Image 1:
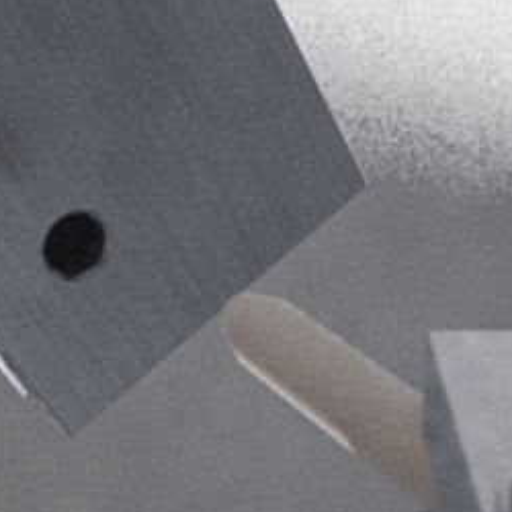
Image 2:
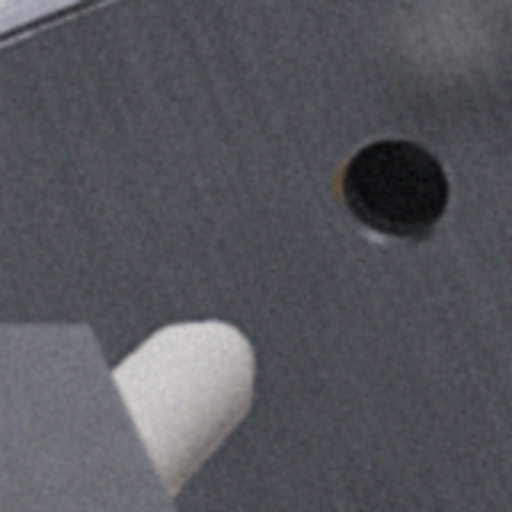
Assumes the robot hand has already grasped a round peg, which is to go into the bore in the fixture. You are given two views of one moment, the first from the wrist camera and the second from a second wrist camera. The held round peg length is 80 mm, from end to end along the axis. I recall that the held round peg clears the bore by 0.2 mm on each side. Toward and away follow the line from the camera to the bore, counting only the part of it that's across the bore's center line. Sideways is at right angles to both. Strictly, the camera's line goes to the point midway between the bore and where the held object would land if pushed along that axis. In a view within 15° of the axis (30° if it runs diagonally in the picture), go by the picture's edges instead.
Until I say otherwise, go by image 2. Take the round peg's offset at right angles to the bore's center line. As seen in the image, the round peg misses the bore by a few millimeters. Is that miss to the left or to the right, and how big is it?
To the left, 5.7 mm
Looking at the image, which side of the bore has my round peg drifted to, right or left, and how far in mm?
Left, 5.7 mm
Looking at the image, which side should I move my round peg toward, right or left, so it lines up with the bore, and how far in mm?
Right, 5.7 mm
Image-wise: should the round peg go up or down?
Up
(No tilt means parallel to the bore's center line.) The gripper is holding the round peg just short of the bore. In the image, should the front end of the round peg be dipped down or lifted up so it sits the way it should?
up
